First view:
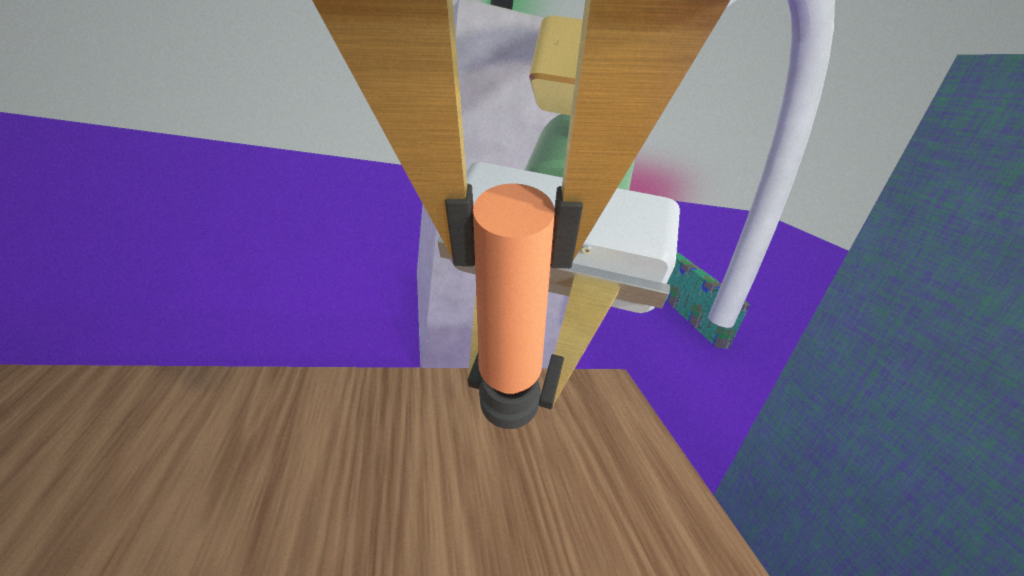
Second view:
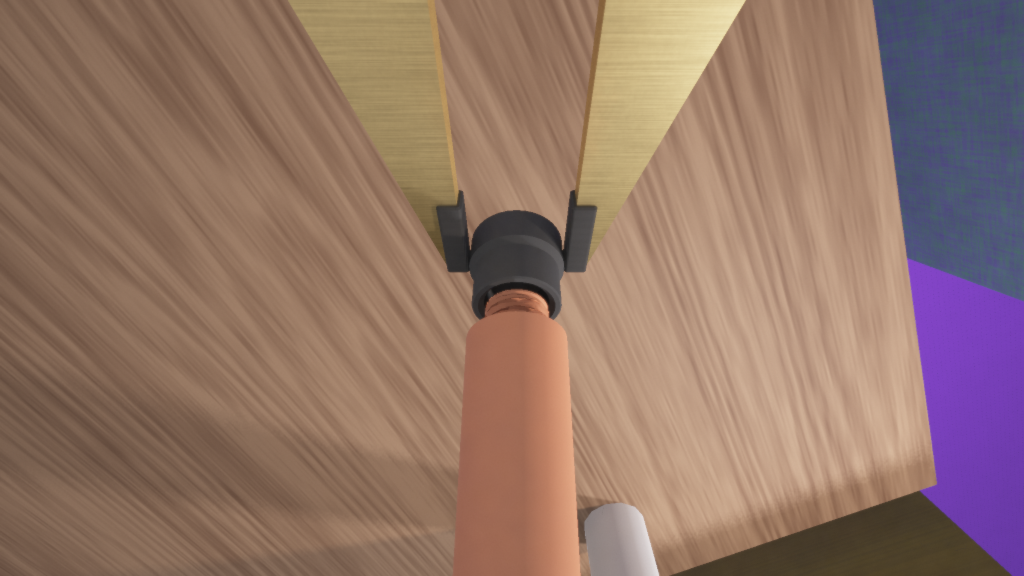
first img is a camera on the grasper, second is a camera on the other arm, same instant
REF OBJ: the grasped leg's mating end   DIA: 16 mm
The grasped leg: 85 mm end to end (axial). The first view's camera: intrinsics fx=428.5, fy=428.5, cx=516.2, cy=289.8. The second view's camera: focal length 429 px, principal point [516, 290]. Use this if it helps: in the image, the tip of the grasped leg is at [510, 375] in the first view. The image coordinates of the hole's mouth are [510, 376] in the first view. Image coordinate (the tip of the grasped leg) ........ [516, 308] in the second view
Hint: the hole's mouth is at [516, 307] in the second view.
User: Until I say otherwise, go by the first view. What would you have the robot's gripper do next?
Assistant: It's lined up and straight, so slide it straight in.
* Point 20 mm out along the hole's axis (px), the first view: [510, 349]
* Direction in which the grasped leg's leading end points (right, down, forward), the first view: [-0.02, 0.62, 0.78]
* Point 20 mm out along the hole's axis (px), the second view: [516, 379]
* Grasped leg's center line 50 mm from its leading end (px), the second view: [516, 534]
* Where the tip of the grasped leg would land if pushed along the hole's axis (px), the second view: [516, 307]
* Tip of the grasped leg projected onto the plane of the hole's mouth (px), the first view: [510, 376]
